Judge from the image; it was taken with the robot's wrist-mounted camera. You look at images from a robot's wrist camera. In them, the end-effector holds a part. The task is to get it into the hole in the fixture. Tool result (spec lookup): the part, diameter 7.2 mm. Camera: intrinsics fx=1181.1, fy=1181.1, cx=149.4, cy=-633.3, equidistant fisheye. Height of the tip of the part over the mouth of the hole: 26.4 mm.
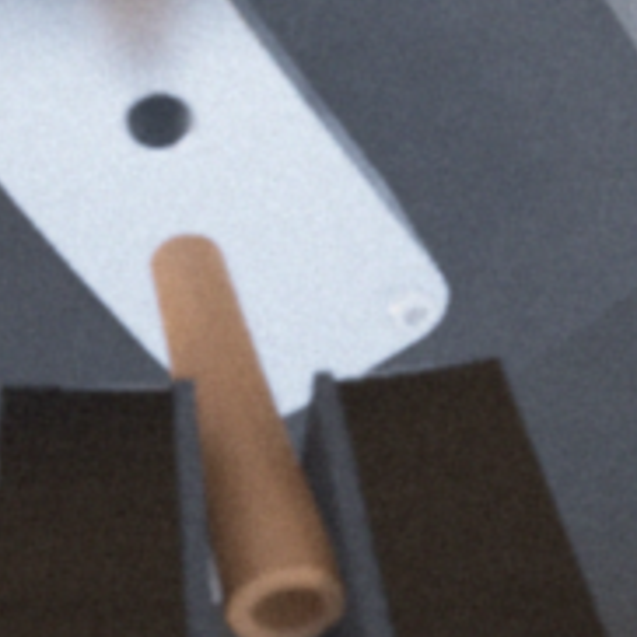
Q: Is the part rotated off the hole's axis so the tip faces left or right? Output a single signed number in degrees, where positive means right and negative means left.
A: -1
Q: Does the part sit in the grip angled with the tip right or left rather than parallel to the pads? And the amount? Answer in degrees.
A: left, 4°
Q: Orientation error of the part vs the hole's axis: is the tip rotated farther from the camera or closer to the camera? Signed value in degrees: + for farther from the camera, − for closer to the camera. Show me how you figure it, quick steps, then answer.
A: If it were straight, the part would be seen about 33° from end-on
It's seen about 30° from end-on
Its back end leans 33 - 30 = 3° closer to the camera, so its tip points farther from the camera
So: 3
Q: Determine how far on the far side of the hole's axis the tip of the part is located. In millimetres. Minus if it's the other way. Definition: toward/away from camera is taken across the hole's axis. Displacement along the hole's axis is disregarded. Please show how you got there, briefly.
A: Tip at (187, 263), hole at (159, 125)
Gap along the axis ≈ 26.4 mm
Pushed straight in, it lands at (162, 146)
Its miss has a component of 21.2 px farther from the camera
Scale that way ≈ 7.35 px/mm
Offset = 21.2 / 7.35 = 2.9 mm
So: 2.9
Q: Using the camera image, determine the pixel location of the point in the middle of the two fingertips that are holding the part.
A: (247, 440)
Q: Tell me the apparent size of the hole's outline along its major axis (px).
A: 67 px
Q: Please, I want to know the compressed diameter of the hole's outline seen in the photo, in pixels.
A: 56 px
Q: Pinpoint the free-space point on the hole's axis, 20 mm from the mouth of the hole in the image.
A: (177, 208)
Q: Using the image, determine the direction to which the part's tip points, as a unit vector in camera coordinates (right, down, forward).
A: [-0.09, 0.25, 0.96]
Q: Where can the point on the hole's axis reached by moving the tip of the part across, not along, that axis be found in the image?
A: (184, 239)
